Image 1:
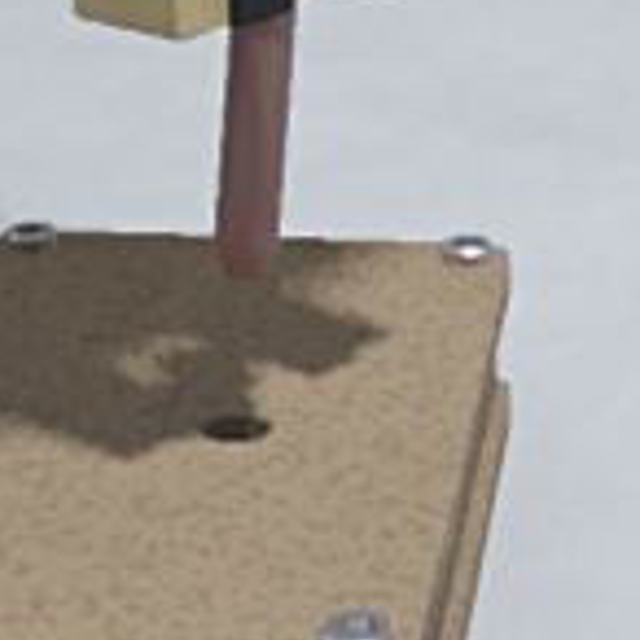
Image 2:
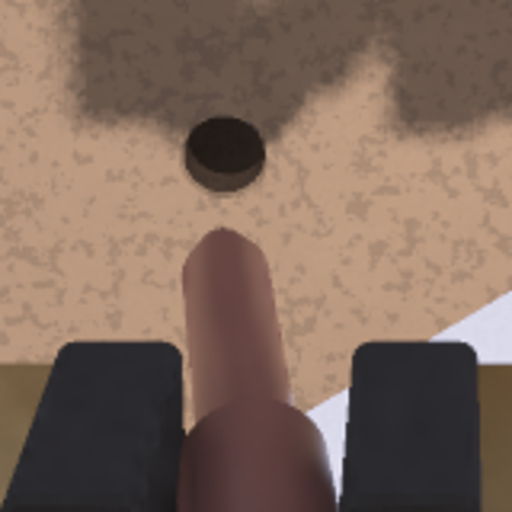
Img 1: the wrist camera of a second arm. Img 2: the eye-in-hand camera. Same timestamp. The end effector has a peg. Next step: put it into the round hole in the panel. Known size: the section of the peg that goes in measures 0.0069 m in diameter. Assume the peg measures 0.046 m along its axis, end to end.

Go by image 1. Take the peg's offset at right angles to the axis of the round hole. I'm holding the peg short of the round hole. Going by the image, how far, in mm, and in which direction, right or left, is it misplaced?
1.4 mm, right
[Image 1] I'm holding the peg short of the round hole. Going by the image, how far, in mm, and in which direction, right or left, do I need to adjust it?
1.4 mm, left
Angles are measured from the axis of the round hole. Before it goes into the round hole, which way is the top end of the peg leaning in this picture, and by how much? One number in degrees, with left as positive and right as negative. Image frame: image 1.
-6°
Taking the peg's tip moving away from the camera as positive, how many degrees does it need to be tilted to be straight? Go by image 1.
5°
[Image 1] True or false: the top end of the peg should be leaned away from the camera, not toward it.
False
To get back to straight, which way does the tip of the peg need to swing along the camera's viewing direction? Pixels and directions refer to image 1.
Away from the camera
